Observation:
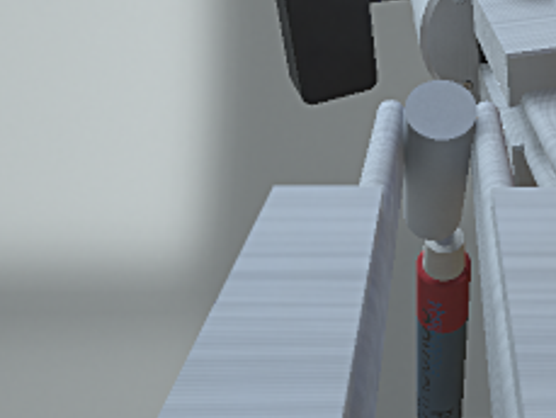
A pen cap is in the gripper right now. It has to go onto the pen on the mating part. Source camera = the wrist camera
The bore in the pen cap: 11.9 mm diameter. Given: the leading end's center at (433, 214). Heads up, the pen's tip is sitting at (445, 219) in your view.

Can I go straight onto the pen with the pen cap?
Not yet. Swing the pen cap's back end 17.2° farther from the camera, pivoting on its leading end. Shift the pen cap 2.9 mm right. Then guide it straight on.

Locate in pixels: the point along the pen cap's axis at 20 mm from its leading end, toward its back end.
(436, 173)

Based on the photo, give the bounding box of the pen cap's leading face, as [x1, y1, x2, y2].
[404, 188, 461, 241]

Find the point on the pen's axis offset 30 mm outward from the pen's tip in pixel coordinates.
(447, 125)

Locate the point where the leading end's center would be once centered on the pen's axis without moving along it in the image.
(445, 213)

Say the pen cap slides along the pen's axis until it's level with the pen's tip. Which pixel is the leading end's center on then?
(433, 220)

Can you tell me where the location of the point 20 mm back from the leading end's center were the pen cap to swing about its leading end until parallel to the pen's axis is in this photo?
(434, 152)
